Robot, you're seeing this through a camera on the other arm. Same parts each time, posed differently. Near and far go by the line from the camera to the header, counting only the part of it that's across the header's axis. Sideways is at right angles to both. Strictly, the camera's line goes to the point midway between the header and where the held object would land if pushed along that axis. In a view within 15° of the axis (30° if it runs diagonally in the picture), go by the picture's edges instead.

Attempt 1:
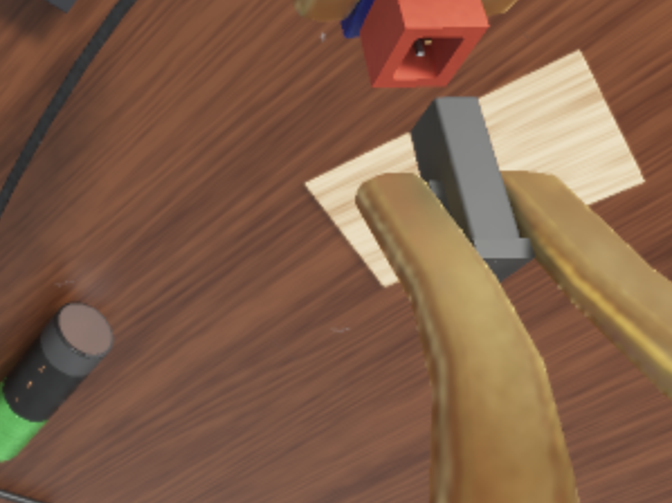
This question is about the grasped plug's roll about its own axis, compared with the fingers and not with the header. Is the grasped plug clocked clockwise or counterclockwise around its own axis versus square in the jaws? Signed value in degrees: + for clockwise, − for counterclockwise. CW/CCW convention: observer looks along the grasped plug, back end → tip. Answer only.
0

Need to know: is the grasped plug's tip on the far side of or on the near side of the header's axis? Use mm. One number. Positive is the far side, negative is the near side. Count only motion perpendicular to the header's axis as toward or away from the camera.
0
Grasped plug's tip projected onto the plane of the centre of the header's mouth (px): (426, 59)

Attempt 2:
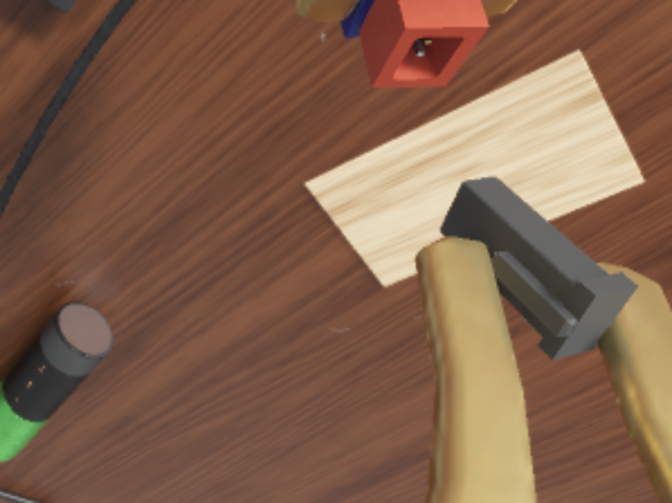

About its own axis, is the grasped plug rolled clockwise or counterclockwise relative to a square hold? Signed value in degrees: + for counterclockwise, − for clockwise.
0

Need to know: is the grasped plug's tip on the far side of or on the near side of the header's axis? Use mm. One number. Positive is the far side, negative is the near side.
9
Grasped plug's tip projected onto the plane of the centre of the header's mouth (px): (436, 94)

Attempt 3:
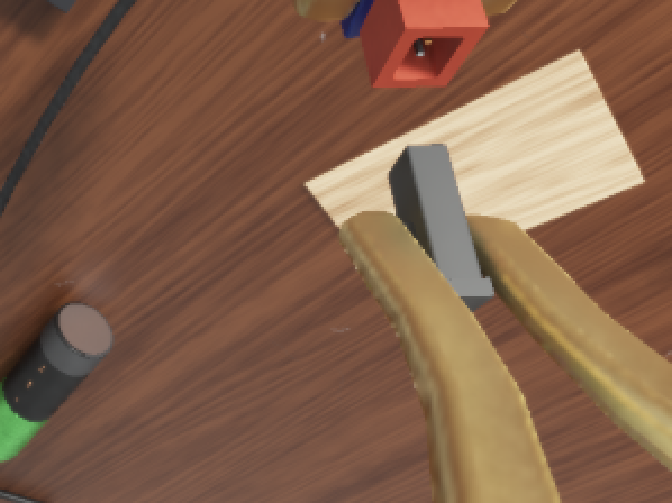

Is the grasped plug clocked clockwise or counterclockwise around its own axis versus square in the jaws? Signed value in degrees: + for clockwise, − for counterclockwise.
-10

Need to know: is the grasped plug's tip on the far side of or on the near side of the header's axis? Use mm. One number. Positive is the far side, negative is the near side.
8
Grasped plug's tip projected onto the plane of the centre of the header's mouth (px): (401, 100)

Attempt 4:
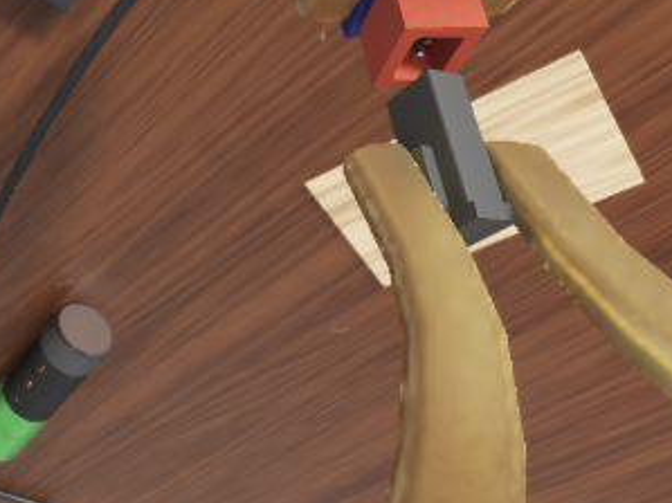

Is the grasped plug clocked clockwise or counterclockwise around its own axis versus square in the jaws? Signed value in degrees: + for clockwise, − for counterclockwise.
18

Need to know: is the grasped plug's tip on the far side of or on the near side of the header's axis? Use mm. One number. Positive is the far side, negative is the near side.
2
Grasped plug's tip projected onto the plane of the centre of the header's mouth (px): (417, 71)

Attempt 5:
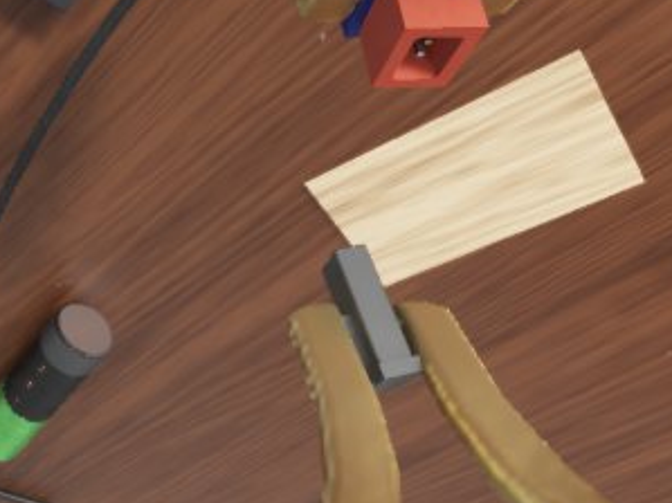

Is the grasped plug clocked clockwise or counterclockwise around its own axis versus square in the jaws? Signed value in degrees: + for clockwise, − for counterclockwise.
0

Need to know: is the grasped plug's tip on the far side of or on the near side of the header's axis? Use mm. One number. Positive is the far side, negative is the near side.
30
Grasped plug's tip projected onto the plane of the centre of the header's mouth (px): (328, 183)

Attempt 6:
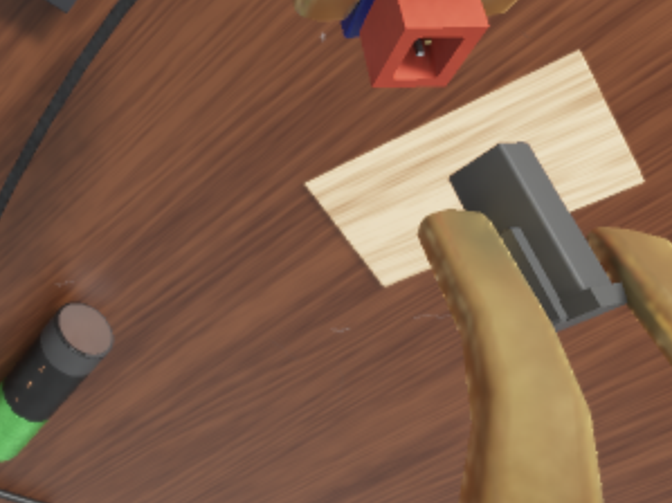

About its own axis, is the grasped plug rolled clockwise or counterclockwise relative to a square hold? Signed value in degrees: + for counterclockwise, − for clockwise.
-23

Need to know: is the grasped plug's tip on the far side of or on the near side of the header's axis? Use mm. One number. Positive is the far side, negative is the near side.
4
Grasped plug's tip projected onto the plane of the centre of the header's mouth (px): (458, 66)

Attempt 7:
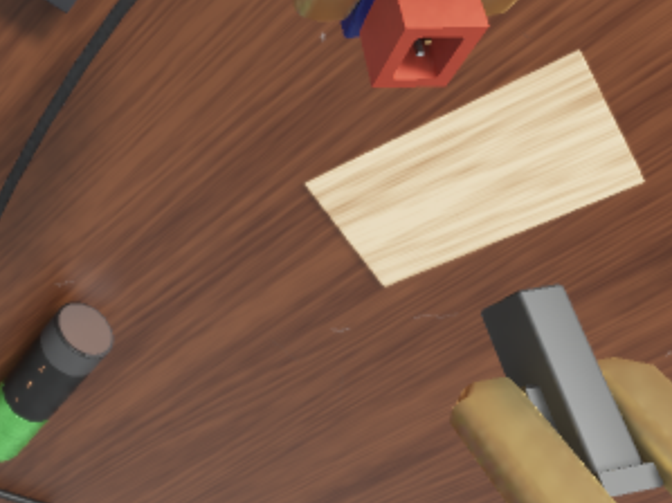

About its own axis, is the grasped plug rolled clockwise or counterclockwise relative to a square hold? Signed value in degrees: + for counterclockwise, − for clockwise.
0

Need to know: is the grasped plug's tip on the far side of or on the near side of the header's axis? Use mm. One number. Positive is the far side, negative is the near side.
4
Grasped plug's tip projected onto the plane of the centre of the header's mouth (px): (453, 70)

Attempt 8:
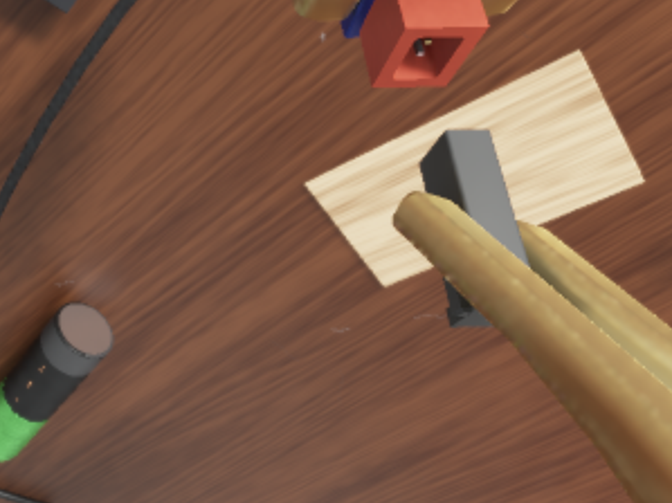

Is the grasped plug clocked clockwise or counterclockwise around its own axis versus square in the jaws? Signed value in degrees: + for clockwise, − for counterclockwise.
-30

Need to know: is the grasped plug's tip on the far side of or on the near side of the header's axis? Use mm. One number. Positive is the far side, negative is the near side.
0
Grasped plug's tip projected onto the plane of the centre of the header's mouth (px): (428, 58)
